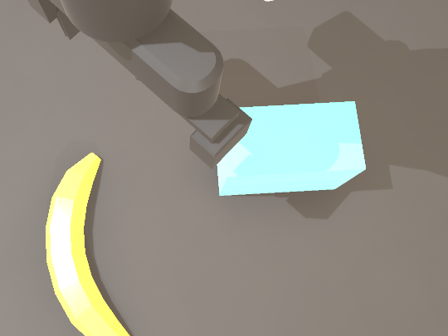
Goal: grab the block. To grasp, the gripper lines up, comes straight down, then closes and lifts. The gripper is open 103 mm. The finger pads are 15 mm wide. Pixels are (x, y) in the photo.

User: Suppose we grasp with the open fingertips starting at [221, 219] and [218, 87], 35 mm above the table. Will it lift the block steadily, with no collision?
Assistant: Yes.
